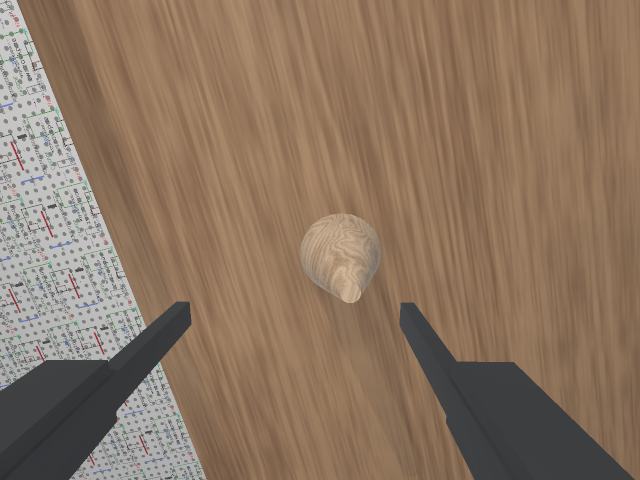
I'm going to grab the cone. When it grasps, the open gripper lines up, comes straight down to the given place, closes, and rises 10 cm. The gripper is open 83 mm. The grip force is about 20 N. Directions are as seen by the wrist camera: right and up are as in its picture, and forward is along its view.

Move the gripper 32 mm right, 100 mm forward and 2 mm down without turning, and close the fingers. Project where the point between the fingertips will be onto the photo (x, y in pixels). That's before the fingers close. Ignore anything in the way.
(350, 282)

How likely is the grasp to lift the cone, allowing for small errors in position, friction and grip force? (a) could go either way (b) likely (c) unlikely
b

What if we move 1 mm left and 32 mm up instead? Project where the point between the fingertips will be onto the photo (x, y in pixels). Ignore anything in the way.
(294, 233)

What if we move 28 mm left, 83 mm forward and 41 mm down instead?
(263, 343)

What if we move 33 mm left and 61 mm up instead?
(212, 158)

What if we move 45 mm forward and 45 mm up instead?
(302, 210)
